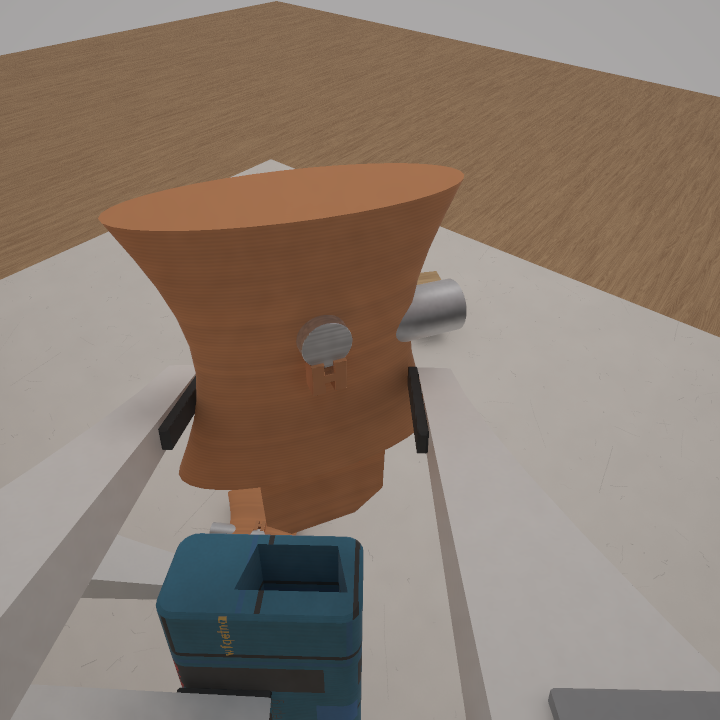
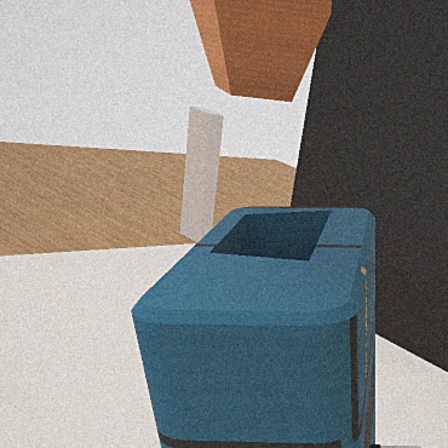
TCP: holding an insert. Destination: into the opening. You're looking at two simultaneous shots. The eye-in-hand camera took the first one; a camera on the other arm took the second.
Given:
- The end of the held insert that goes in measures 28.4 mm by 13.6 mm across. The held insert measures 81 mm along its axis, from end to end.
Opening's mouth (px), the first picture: x=294, y=566
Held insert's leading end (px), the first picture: x=318, y=510
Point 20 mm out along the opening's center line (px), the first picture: x=289, y=514
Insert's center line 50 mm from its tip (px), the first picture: x=309, y=353
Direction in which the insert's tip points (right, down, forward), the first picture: [-0.01, 0.79, 0.62]
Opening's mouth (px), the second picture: x=275, y=231
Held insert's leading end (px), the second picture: x=250, y=92
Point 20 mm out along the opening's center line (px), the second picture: x=262, y=79
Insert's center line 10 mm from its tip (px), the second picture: x=251, y=10
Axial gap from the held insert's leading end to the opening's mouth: 18.0 mm
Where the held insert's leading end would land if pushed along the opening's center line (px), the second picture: x=262, y=220
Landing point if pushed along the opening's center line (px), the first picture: x=321, y=556
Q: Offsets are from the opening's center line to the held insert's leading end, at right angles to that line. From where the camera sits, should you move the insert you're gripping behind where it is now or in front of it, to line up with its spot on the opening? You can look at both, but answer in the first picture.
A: In front
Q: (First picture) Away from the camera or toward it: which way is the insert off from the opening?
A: away
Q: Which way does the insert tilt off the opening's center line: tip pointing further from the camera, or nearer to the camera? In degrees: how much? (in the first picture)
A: Further, 7°
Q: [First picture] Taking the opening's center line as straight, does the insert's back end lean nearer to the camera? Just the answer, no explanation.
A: Yes
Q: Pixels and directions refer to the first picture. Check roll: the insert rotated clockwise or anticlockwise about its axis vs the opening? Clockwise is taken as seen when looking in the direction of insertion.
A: Anticlockwise
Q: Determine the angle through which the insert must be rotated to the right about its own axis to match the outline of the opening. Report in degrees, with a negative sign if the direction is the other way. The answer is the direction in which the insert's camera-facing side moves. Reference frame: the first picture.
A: -24
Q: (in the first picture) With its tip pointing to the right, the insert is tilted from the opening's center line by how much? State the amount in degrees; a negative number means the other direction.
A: 1
